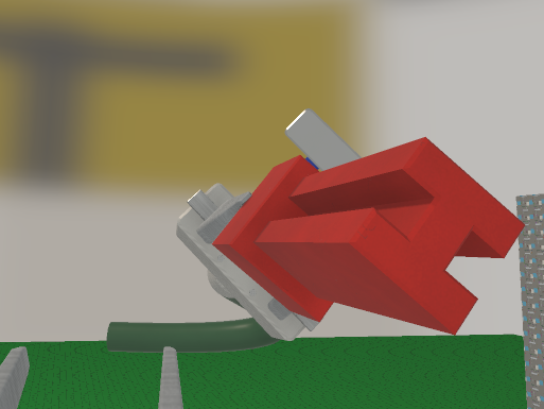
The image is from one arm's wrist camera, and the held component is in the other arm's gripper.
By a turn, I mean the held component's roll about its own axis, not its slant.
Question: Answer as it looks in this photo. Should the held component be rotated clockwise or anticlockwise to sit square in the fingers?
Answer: Clockwise
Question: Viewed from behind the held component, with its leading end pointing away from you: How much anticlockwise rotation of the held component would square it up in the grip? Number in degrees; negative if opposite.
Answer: 7
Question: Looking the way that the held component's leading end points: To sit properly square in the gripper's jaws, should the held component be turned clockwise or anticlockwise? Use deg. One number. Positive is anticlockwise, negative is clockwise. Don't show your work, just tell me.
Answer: 7
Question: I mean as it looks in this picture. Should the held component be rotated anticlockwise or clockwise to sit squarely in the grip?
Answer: Clockwise
